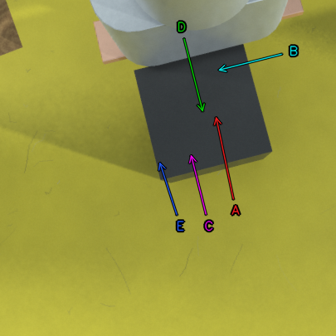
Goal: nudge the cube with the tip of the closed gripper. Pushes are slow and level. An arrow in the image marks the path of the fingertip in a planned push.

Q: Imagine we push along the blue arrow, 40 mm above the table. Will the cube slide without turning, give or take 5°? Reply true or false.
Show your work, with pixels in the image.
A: The push goes from [176, 214] to [159, 163].
In the image, it goes mostly up.
The center of mass is at [203, 118].
The push's line passes left of the center of mass.
Pushing up, left of the center of mass, turns it clockwise.
Answer: false
